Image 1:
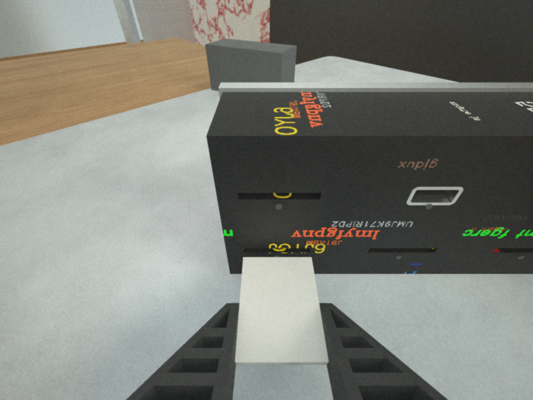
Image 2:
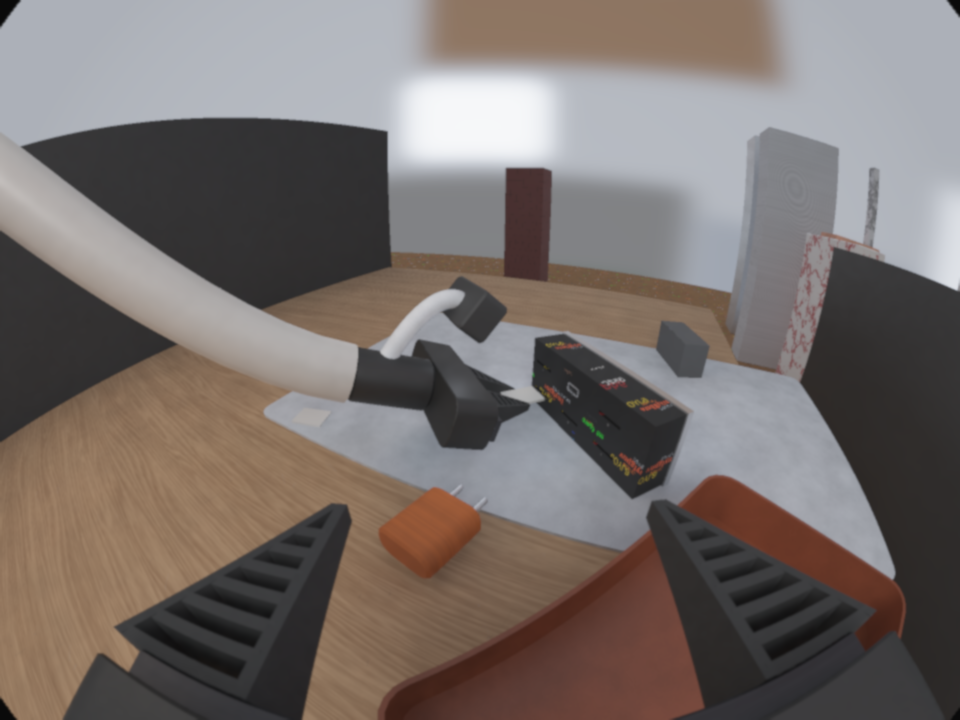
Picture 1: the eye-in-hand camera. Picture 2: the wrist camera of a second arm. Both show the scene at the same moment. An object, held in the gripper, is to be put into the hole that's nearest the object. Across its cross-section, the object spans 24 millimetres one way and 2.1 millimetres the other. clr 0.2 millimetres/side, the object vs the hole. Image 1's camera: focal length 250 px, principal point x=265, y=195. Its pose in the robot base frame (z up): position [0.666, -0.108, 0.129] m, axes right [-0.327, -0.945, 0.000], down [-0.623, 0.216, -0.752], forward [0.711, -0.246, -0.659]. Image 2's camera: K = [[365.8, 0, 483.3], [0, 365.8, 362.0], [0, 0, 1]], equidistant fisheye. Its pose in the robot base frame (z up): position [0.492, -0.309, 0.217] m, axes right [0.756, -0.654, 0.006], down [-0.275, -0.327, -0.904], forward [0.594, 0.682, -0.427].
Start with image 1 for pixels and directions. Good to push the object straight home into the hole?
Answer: Yes. It's lined up and straight, so slide it straight in.
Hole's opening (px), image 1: x=276, y=250
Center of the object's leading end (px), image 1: x=277, y=258
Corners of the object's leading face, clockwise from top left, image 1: x=243, y=256, x=311, y=256, x=310, y=260, x=243, y=260
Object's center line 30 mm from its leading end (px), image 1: x=281, y=354
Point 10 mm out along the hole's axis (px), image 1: x=277, y=275
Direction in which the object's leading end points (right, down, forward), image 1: [0.00, -0.66, 0.75]
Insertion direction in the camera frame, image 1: [0.00, -0.66, 0.75]
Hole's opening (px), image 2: x=541, y=392
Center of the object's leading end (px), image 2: x=538, y=392
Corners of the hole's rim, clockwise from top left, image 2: x=534, y=384, x=548, y=397, x=548, y=399, x=534, y=387
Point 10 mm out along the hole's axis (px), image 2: x=531, y=394
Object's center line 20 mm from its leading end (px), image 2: x=518, y=397
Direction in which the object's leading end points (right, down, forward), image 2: [0.93, -0.15, 0.34]
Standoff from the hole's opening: 3.4 mm
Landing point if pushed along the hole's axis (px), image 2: x=541, y=392
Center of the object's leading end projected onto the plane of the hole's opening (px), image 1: x=276, y=250
